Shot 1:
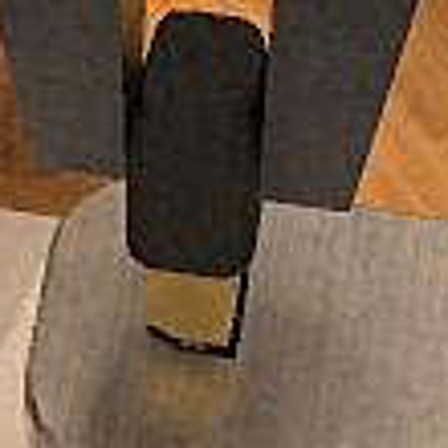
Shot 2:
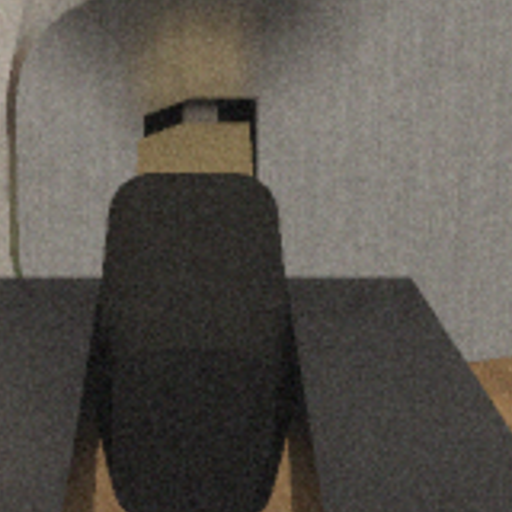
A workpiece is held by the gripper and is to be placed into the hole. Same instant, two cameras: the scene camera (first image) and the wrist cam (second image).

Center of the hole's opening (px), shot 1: [197, 308]
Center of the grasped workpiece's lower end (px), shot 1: [191, 299]
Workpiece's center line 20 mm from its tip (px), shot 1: [199, 154]
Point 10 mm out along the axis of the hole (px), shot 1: [201, 245]
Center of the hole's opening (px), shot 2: [200, 155]
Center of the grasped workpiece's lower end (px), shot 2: [193, 178]
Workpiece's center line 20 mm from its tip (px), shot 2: [193, 328]
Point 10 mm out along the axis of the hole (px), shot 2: [202, 229]
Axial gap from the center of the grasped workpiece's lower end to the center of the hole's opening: 2 mm
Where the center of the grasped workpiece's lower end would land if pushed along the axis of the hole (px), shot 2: [193, 163]
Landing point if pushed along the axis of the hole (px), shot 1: [190, 313]
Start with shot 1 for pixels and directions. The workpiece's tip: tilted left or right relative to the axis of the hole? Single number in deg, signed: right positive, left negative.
0
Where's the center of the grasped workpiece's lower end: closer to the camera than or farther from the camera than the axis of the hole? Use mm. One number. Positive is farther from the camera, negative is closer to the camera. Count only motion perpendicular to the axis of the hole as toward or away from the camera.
-1
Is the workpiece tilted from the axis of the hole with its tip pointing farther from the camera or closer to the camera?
Closer
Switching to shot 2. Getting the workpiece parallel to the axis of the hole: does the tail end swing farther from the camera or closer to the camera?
Farther
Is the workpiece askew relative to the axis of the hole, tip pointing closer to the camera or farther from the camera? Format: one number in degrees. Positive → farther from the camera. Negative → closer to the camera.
3
